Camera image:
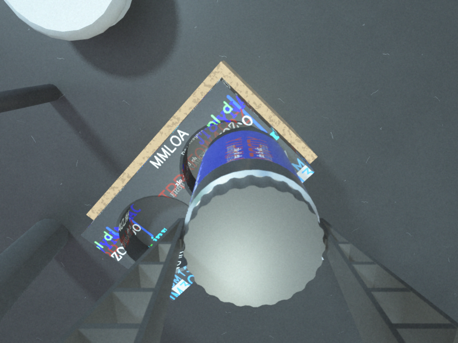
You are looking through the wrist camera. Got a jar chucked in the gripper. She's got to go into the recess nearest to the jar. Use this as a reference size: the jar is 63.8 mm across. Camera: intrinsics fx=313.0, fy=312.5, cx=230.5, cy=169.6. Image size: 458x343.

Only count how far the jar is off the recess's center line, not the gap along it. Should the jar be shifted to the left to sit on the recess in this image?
Yes

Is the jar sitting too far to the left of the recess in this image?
No

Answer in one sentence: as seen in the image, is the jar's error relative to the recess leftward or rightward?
Its error is rightward.
